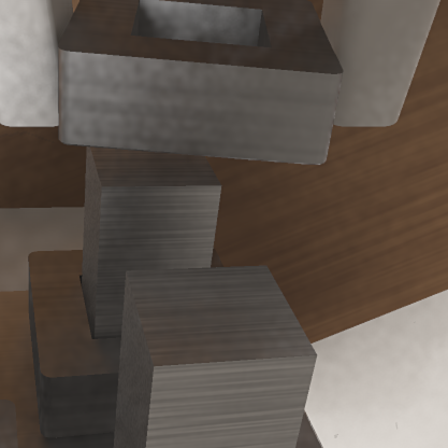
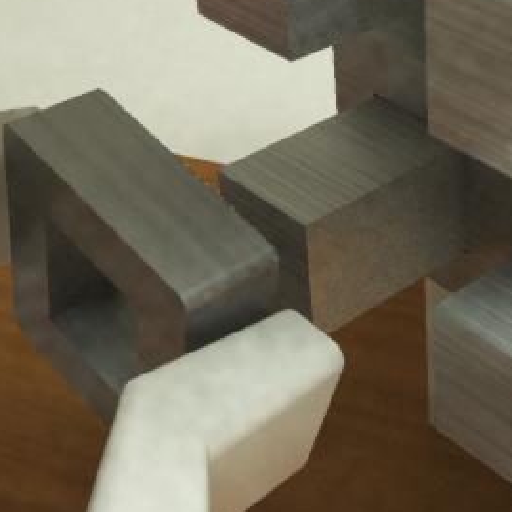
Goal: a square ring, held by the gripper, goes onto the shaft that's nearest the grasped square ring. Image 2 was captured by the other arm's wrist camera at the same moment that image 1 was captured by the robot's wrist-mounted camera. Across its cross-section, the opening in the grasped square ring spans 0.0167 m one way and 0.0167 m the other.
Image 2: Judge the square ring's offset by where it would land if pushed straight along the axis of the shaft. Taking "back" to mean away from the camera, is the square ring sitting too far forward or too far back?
too far back

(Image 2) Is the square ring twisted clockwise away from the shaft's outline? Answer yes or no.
Yes

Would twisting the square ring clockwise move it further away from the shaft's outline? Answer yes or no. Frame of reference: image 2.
Yes

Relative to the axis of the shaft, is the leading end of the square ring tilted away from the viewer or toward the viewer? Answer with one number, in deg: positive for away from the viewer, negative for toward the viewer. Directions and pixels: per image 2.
1.4
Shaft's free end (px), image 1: (151, 159)
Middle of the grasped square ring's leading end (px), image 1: (193, 105)
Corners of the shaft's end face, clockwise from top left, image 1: (87, 136), (194, 136), (221, 185), (101, 186)
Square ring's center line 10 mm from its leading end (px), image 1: (200, 31)
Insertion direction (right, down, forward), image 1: [-0.11, 0.85, 0.52]
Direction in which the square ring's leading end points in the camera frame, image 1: [-0.09, 0.84, 0.53]
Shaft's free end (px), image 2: (265, 255)
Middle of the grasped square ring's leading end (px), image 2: (179, 268)
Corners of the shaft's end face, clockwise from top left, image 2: (216, 169), (305, 225), (314, 342), (230, 281)
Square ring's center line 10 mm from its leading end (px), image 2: (100, 309)
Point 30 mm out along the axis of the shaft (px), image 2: (17, 387)
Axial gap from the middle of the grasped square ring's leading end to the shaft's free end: 8 mm
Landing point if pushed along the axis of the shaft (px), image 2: (238, 238)
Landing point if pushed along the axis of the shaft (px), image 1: (187, 159)

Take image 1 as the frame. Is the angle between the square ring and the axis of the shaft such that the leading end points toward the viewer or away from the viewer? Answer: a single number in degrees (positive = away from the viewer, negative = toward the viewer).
1.0

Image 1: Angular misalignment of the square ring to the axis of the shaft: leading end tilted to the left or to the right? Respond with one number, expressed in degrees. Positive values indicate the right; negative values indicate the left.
1.1

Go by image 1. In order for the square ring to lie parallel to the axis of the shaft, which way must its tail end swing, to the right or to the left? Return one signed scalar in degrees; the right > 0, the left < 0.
1.1
